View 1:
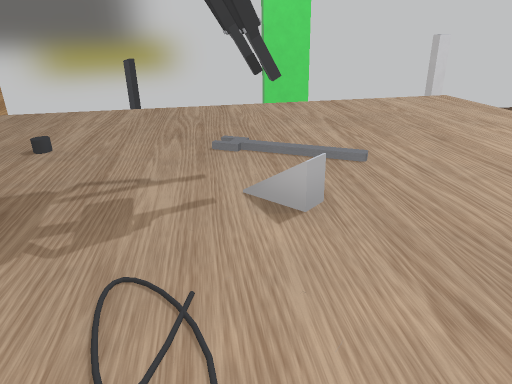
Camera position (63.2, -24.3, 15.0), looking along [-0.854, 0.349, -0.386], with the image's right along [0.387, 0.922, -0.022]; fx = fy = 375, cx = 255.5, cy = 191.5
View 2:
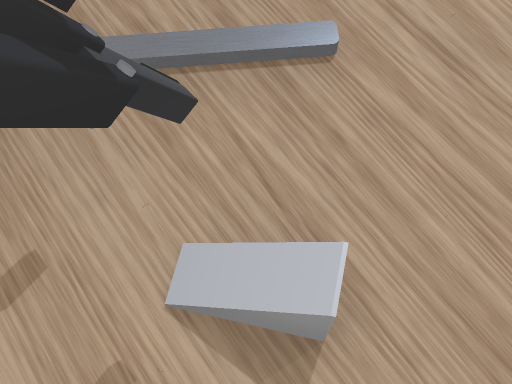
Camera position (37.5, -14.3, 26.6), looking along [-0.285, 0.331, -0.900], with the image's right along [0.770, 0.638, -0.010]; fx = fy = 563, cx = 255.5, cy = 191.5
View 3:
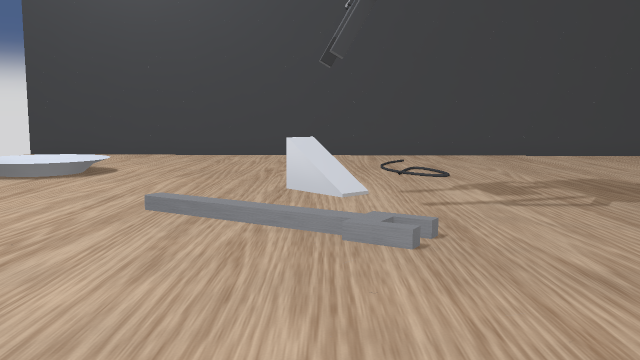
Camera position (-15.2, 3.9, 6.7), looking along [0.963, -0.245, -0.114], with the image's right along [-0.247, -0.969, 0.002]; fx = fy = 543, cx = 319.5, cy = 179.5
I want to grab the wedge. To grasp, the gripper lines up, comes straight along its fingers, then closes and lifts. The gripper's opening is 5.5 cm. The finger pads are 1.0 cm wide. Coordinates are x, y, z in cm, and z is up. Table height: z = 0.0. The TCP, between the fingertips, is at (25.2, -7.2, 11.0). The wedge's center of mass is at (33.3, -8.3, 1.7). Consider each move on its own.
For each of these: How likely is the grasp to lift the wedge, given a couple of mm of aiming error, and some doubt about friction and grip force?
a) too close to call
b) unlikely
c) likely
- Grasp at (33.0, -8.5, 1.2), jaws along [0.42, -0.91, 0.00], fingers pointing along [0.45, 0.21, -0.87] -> c
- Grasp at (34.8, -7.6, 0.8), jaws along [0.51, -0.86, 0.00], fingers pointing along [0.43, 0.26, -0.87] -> c
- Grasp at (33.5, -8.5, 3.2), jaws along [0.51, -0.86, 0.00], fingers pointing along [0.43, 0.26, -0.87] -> a
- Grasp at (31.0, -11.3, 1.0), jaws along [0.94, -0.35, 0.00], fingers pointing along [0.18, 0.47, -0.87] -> b
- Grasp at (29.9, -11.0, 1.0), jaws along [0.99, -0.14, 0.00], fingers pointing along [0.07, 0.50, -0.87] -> b
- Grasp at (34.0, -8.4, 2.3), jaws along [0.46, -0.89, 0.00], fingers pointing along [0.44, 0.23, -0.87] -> c
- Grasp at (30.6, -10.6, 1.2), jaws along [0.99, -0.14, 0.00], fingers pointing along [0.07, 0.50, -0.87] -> b
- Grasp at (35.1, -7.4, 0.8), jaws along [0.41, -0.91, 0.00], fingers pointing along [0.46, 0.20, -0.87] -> c
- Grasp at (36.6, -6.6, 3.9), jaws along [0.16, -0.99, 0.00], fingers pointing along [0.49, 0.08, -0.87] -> b
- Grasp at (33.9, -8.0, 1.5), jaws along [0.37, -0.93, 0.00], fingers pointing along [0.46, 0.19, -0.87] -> c
